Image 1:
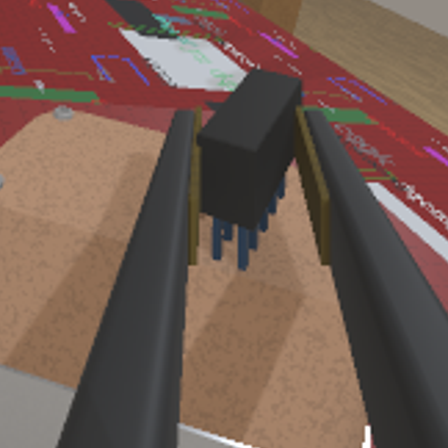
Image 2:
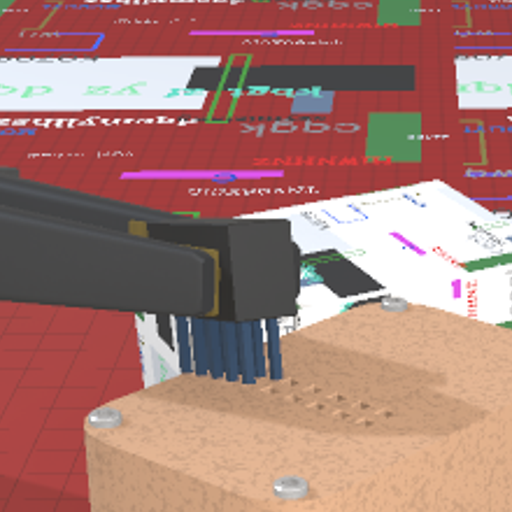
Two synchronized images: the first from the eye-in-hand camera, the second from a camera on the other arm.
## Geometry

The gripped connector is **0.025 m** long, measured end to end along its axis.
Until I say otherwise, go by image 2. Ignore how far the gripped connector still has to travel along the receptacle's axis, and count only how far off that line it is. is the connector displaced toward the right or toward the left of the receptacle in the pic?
toward the left
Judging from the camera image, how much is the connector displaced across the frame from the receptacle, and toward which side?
16 mm toward the left
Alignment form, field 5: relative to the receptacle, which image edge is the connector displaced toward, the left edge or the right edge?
Left edge
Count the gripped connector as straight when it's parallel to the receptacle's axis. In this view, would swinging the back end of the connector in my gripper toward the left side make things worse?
Yes
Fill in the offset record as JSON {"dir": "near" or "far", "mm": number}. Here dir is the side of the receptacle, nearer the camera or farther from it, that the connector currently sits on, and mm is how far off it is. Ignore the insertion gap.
{"dir": "far", "mm": 4}
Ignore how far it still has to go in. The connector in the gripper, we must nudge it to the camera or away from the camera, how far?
To the camera, 4 mm.
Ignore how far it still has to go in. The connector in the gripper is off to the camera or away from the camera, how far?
Away from the camera, 4 mm.
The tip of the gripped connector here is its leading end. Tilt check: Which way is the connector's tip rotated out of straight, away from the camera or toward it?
The tip is rotated 14.1° toward the camera.
